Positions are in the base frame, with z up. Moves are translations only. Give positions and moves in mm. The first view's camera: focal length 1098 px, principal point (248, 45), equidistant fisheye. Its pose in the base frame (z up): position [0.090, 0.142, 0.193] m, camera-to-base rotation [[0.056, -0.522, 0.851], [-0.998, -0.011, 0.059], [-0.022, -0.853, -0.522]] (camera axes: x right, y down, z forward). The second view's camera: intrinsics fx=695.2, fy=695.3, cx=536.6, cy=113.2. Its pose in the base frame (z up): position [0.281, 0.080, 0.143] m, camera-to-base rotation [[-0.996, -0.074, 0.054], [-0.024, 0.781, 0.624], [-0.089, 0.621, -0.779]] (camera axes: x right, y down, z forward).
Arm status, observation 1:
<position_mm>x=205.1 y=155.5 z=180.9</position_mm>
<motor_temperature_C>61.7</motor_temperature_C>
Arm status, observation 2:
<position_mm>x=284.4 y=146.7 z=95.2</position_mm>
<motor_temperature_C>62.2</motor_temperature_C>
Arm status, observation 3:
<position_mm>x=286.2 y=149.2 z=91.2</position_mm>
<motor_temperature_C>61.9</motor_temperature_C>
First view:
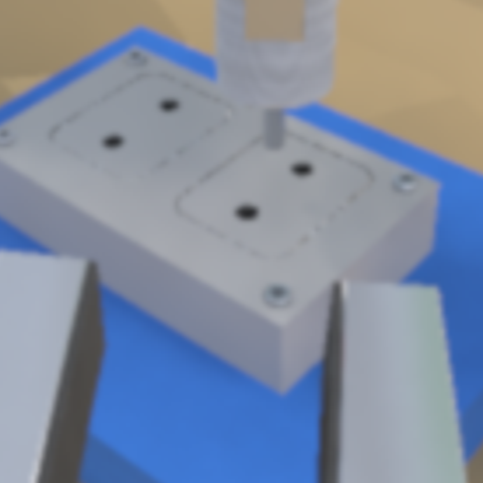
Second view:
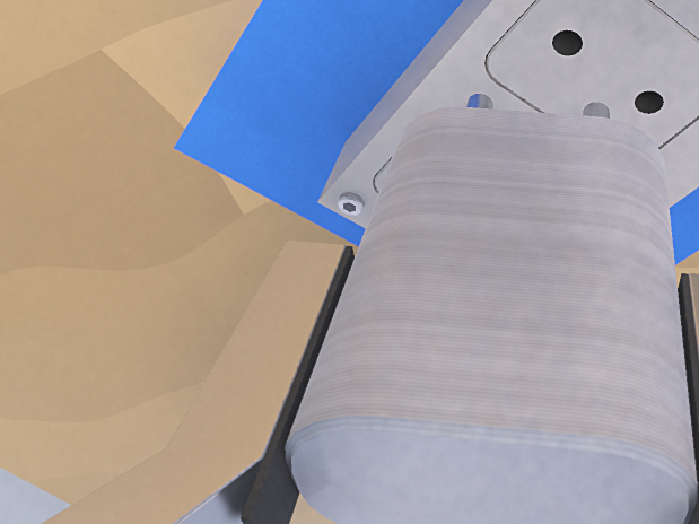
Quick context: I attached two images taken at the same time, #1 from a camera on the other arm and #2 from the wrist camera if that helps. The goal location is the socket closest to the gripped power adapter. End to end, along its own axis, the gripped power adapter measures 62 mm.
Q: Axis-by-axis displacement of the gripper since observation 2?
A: x=1.8 y=2.5 z=-4.0
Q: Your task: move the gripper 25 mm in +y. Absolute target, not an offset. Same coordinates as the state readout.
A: x=286.2 y=174.2 z=91.2
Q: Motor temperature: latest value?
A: 61.9 C
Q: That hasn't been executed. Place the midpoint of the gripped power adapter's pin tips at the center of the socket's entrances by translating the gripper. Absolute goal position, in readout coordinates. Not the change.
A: x=274.7 y=149.0 z=80.7
